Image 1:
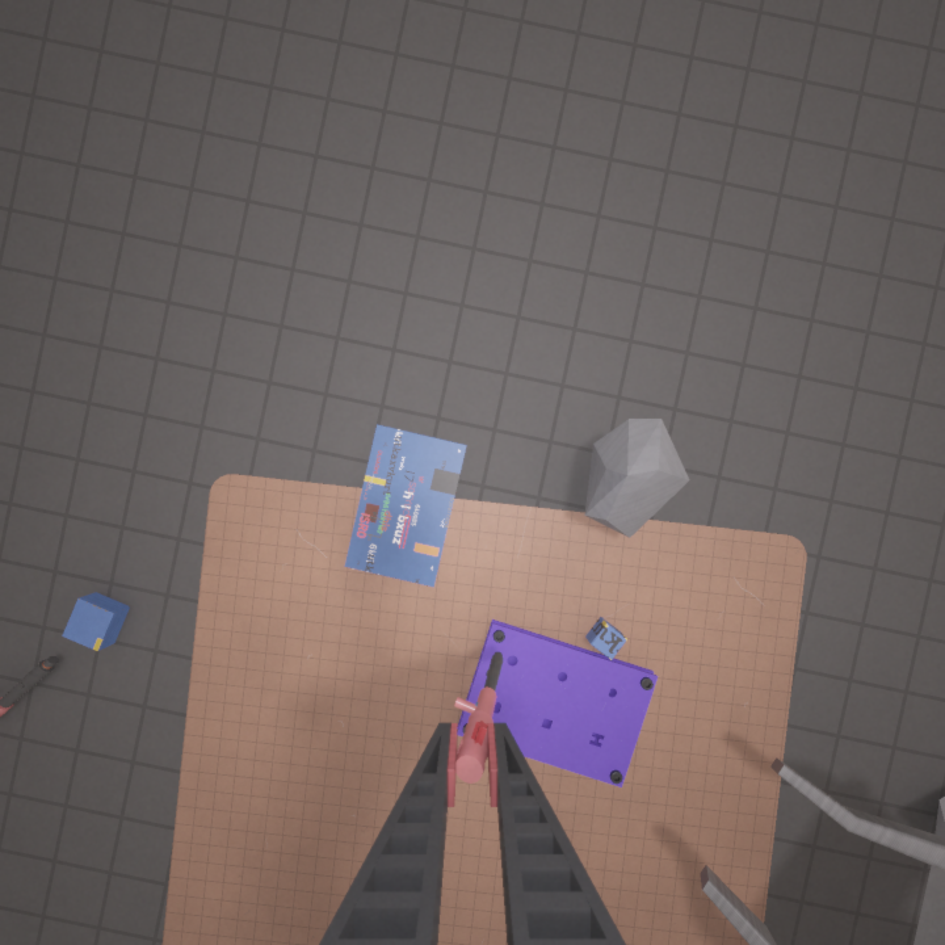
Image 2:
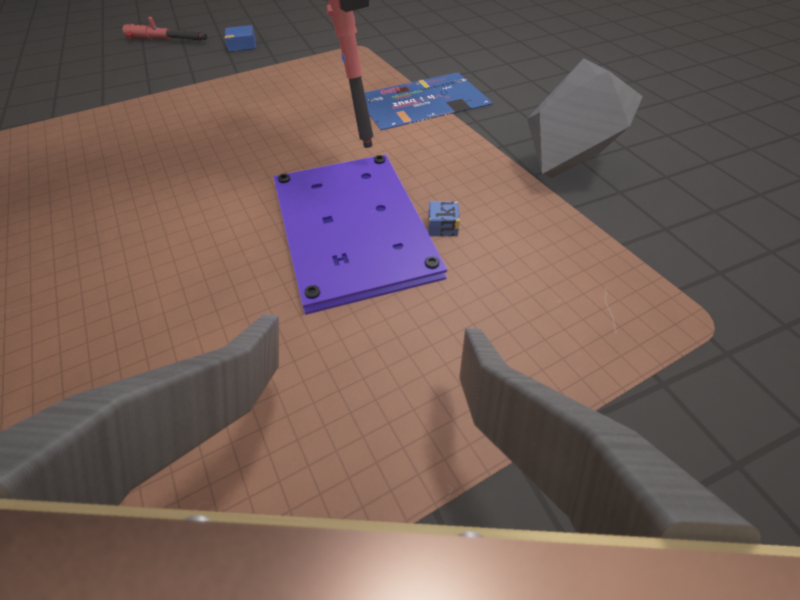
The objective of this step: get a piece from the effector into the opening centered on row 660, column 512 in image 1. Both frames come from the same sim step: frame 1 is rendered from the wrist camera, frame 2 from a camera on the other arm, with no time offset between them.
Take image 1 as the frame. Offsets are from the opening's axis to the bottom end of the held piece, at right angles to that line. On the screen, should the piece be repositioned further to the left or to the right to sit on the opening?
It should be repositioned further to the right.
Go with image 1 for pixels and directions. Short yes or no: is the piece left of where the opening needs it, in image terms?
Yes
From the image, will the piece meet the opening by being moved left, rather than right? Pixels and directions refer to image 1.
No
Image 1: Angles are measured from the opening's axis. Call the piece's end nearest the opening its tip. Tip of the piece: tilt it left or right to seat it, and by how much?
Left by 11°
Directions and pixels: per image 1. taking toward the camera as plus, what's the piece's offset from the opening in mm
+9.6 mm
